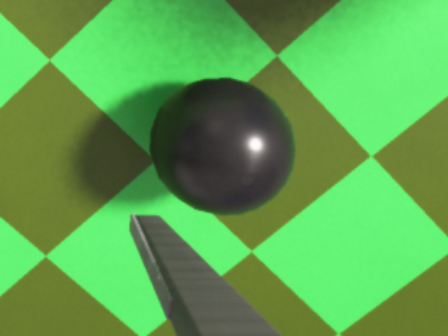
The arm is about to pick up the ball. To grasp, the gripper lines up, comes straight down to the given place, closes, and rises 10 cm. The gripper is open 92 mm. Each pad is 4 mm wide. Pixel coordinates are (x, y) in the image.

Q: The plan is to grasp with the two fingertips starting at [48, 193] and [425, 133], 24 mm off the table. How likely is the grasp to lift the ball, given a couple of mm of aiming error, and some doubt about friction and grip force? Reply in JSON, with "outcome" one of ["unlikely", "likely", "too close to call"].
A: {"outcome": "too close to call"}
